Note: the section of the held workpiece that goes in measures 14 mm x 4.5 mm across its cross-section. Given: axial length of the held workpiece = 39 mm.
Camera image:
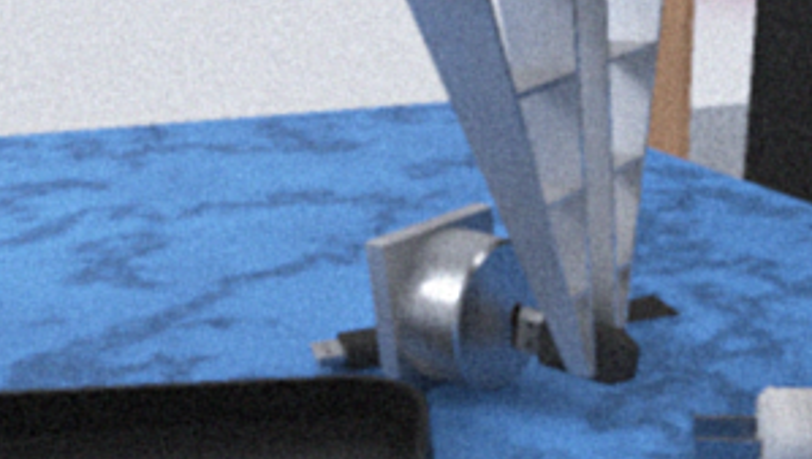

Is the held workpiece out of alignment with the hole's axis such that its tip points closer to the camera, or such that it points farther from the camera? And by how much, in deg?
closer, 7.4°
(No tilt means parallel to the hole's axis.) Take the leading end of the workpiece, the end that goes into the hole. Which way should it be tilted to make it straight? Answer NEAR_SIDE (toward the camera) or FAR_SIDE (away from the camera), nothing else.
FAR_SIDE
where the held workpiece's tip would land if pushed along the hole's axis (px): [510, 326]
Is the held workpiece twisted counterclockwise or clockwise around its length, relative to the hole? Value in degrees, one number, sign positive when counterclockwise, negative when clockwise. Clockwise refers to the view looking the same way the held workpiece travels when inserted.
-4.1
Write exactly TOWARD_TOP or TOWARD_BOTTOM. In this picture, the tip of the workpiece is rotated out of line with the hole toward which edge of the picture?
TOWARD_TOP
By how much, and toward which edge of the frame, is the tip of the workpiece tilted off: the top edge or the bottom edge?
2.7° toward the top edge
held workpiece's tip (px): [520, 329]
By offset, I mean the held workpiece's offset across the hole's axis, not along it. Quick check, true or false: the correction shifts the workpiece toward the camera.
False
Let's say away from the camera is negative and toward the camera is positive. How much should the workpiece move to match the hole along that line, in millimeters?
-3.1 mm
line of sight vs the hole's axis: 56.1°
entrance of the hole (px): [516, 327]
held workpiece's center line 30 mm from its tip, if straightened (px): [603, 349]
